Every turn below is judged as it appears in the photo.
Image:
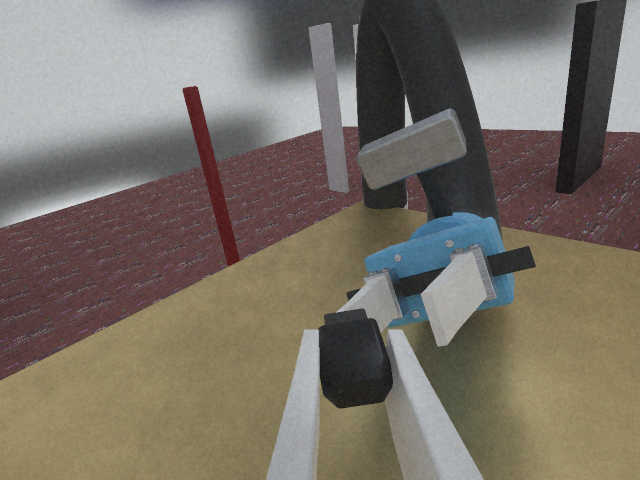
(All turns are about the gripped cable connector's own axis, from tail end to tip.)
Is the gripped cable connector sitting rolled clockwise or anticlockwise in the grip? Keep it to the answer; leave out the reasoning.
Anticlockwise
